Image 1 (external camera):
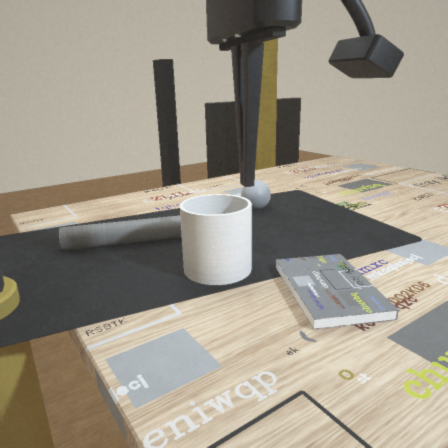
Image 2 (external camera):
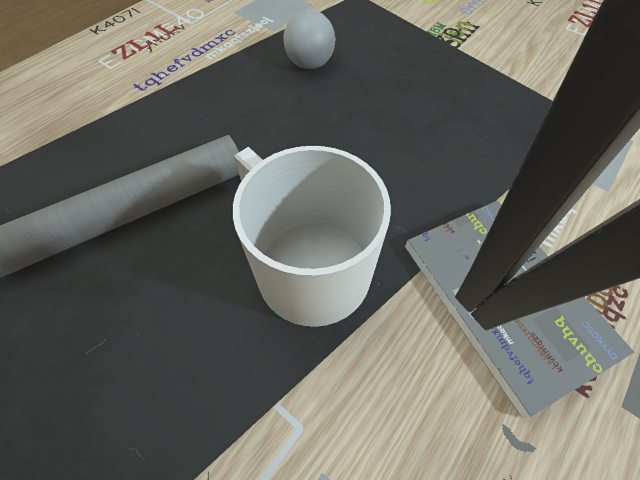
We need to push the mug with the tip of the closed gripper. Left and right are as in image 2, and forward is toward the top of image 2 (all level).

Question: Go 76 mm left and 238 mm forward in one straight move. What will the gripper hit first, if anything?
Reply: Nothing
